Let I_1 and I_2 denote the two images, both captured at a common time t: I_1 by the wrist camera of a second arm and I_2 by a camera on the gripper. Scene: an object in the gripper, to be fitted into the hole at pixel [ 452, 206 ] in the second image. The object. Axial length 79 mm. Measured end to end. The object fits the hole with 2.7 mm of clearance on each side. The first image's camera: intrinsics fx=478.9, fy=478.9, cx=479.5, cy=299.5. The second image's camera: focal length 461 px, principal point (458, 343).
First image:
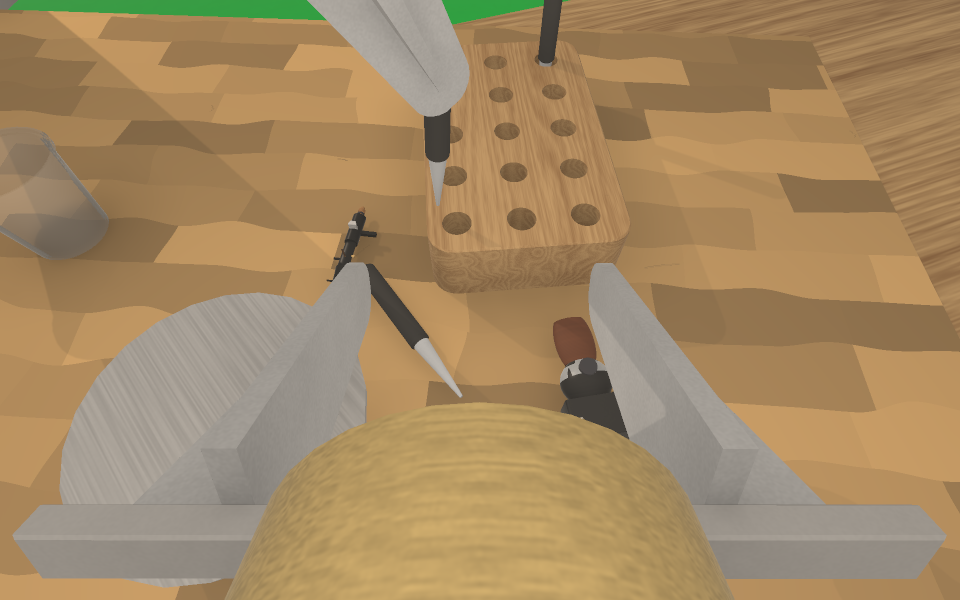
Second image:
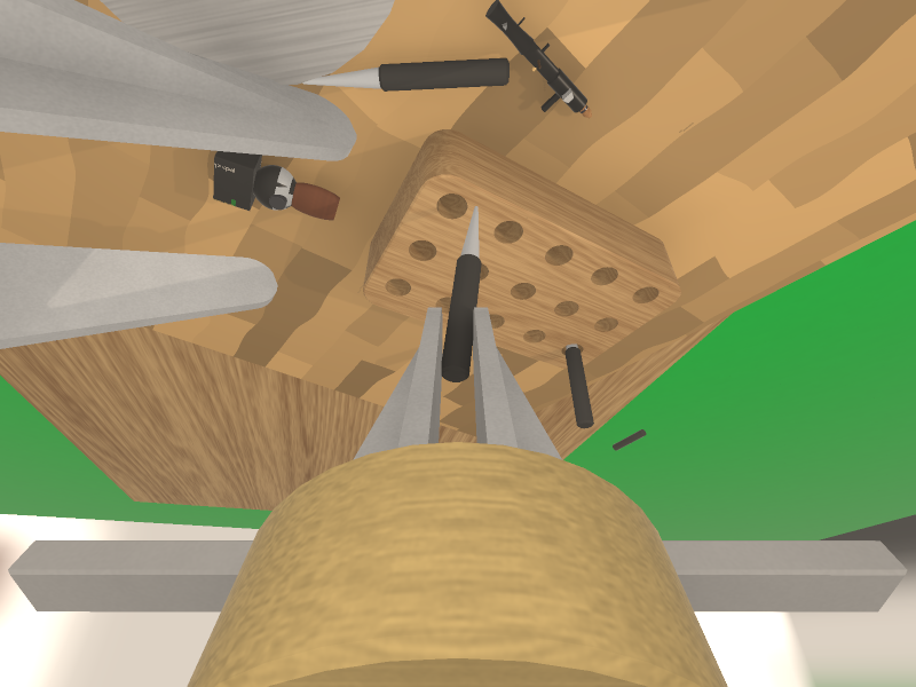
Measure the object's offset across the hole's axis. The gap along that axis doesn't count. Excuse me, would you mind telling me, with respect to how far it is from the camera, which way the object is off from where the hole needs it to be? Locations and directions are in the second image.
Too near the camera
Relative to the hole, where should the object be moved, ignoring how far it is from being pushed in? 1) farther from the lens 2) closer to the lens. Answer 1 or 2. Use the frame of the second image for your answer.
1
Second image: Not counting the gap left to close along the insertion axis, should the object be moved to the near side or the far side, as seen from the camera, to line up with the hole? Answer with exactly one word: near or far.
far
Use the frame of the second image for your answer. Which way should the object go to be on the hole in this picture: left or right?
left
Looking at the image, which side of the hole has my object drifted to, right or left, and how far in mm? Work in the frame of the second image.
Right, 9.8 mm
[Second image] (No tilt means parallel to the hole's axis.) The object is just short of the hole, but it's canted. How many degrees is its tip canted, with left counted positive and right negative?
-6°
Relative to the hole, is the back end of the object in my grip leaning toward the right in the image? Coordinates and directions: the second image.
No
